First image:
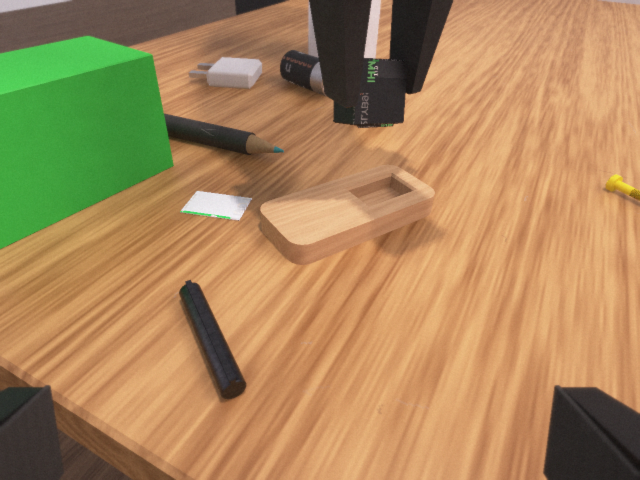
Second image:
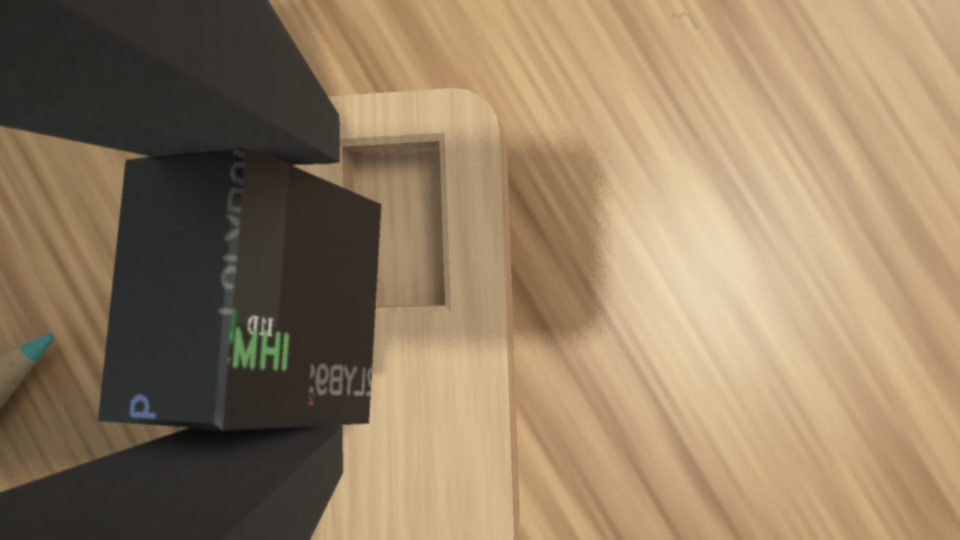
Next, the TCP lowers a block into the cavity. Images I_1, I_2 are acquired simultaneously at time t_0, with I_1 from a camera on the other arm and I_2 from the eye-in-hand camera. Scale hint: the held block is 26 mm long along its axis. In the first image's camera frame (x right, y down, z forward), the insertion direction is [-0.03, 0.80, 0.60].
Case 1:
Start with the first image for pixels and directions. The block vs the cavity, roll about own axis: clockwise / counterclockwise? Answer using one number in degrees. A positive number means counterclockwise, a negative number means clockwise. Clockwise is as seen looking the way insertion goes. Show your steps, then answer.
Across its leading end, its midline runs from (344, 124) to (390, 122)
Matched to the cavity, that would run from (345, 124) to (390, 122)
So it's rolled about 2° clockwise
Answer: -2
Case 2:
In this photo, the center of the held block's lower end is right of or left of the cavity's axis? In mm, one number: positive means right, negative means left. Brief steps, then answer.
Leading end at (368, 123), cavity at (381, 188)
Gap along the axis ≈ 38.3 mm
Pushed straight in, it lands at (361, 196)
Its miss has a component of 18.7 px left
Scale that way ≈ 1.99 px/mm
Offset = 18.7 / 1.99 = 9.4 mm
Answer: -9.4
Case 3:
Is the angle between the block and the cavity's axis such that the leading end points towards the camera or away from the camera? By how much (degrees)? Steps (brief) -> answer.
If it were straight, the block would be seen about 67° from end-on
It's seen about 86° from end-on
Its back end leans 86 - 67 = 19° away from the camera, so its leading end points towards the camera
Answer: 19° towards
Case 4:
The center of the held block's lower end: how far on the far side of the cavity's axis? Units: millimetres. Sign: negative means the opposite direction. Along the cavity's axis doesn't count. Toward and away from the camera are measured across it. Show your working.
The first image: leading end at (368, 123), cavity at (381, 188)
The second image: leading end at (324, 312), cavity at (391, 225)
Let g be the gap along the axis, d the offset away from the first image's camera, and s the offset to the right in the first image
s ≈ -9.4 mm
In the first image it looks 28.2 mm out along the axis: 0.86 g + 0.51 d + 0.01 s = 28.2
In the second image it looks 6.3 mm out along the axis: 0.25 g + 0.85 d - 0.47 s = 6.3
Solving: g = 38.3 mm, d = -9.0 mm
Answer: -9.0
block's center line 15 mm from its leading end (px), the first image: (370, 87)
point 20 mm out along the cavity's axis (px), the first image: (385, 153)
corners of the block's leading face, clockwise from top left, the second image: (284, 216), (379, 209), (368, 418), (270, 413)
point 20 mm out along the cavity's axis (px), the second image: (358, 218)
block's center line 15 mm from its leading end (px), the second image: (245, 298)
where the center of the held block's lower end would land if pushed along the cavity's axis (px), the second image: (396, 299)
